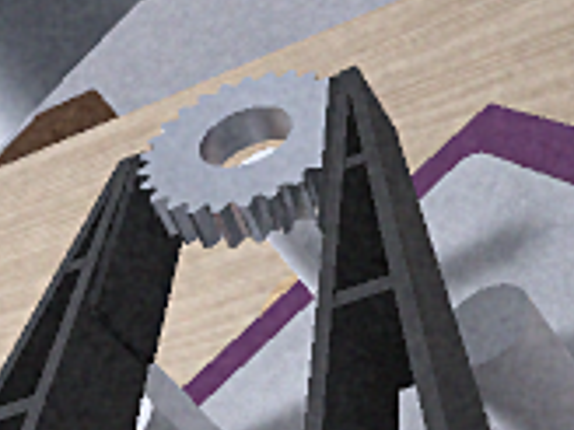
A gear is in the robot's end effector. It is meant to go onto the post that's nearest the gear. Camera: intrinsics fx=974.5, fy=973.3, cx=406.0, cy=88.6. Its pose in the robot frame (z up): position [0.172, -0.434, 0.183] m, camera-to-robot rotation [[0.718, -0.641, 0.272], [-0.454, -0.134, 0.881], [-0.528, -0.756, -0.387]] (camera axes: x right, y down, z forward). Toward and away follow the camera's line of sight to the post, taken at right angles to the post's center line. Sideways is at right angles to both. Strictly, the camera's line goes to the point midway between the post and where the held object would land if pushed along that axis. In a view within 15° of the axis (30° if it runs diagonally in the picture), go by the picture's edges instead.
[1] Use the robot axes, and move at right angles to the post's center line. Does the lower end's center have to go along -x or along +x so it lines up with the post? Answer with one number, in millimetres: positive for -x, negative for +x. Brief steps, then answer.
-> Move right ≈ 4.0 mm, along [0.99, -0.13, 0.00]
Move farther from the camera ≈ -2.2 mm, along [0.13, 0.99, 0.00]
x: 4.0 × 0.99 + -2.2 × 0.13 = 3.7 mm
Answer: -3.7
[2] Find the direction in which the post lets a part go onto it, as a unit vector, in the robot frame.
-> [0.00, 0.00, -1.00]
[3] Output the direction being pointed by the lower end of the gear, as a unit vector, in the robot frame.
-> [-0.20, 0.27, -0.94]
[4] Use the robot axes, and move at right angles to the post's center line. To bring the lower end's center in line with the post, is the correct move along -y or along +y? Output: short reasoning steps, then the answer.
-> Move right ≈ 4.0 mm, along [0.99, -0.13, 0.00]
Move farther from the camera ≈ -2.2 mm, along [0.13, 0.99, 0.00]
y: 4.0 × -0.13 + -2.2 × 0.99 = -2.7 mm
Answer: -y
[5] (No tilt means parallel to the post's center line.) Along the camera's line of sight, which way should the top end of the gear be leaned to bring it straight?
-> Away from the camera
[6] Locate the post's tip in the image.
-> x=338, y=227
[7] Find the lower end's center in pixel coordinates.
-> x=260, y=169
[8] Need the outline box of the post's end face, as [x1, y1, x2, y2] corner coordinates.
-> [305, 199, 371, 257]
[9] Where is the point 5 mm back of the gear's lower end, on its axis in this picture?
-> x=250, y=146
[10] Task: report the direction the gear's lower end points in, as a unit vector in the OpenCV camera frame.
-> [0.24, 0.80, 0.55]
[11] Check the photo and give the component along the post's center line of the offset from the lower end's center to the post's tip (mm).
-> 16.4 mm
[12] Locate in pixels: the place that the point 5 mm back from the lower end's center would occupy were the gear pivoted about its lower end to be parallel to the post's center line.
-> x=242, y=147
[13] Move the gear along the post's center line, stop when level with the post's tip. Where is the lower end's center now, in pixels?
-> x=316, y=238
